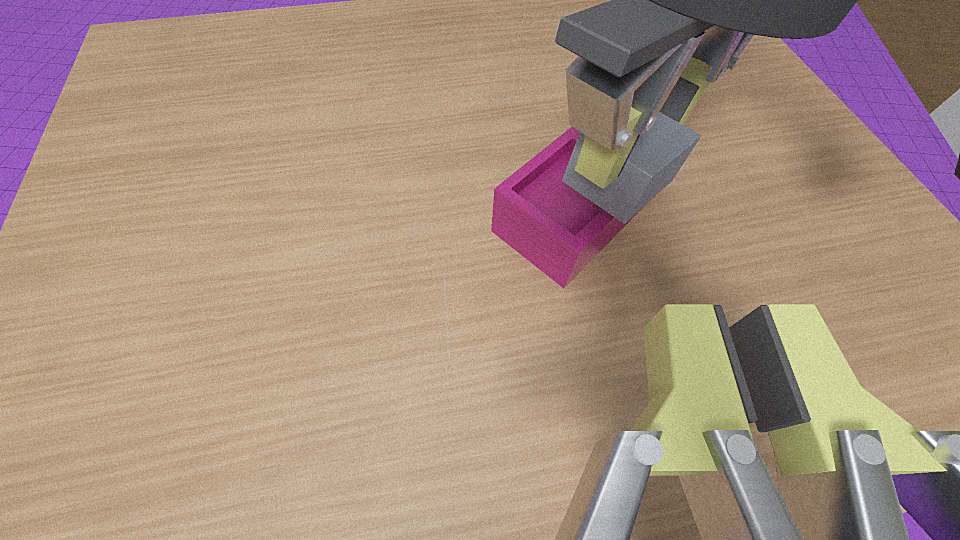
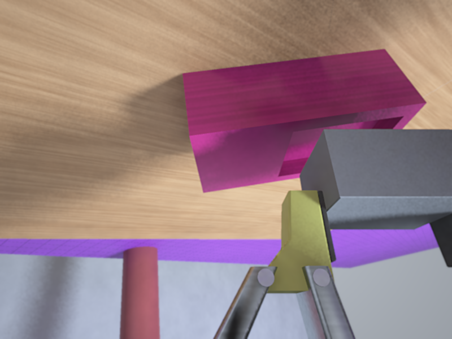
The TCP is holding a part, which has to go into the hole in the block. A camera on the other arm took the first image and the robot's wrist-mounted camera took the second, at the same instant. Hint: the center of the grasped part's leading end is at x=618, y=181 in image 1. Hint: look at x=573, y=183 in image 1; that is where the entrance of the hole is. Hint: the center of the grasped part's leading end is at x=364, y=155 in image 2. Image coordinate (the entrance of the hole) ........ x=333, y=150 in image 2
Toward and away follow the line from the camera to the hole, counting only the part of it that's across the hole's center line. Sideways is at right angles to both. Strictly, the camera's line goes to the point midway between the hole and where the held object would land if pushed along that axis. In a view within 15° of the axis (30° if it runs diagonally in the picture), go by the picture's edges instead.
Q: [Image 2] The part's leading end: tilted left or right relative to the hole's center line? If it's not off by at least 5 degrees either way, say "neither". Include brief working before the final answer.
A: Leading end at x=364, y=155
20 mm back along its center line: x=379, y=203
If it were straight, that would be at x=388, y=202
The difference has a component of 9.1 px left
At about 3.22 px/mm, that's 9.1 / 3.22 = 2.8 mm
Its back end leans asin(2.8 / 20) = 8° that way, so its leading end points right
Final answer: right

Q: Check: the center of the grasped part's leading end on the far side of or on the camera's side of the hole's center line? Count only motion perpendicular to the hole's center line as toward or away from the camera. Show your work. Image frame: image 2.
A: Image 2: leading end at x=364, y=155, hole at x=333, y=150
Image 1: leading end at x=618, y=181, hole at x=573, y=183
Let g be the gap along the axis, d the offset away from image 2's camera, and s the offset to the right in image 2
s ≈ 10.1 mm
In image 2 it looks 6.4 mm out along the axis: 0.89 g + 0.45 d - 0.02 s = 6.4
In image 1 it looks 18.5 mm across the axis (right is positive): -0.99 d + 0.16 s = 18.5
Solving: g = 16.0 mm, d = -17.1 mm
Final answer: camera's side
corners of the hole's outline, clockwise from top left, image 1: x=510, y=188, x=572, y=138, x=635, y=177, x=575, y=235
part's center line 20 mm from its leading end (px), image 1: x=637, y=143
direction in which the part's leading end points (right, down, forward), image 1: [-0.13, 0.60, 0.79]
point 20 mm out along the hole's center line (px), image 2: x=349, y=186
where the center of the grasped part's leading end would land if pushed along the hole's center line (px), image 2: x=347, y=123
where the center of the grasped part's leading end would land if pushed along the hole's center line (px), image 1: x=607, y=204

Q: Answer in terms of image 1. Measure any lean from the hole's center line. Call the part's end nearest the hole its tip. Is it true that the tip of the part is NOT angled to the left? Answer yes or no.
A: no

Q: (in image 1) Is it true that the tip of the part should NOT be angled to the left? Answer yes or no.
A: yes
